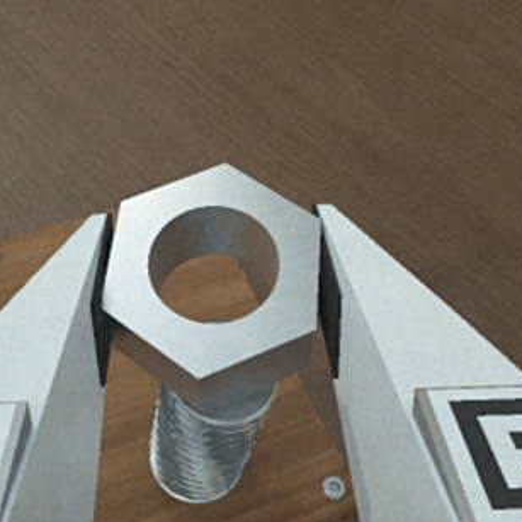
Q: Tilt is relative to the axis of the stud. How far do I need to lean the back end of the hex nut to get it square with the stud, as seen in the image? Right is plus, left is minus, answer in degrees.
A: 7°

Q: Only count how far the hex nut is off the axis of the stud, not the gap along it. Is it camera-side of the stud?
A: No.

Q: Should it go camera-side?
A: Yes.

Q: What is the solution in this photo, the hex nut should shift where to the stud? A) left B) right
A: B

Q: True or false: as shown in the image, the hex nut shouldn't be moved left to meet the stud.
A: True

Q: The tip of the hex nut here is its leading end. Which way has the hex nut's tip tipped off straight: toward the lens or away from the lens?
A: Away from the lens, by 8°.
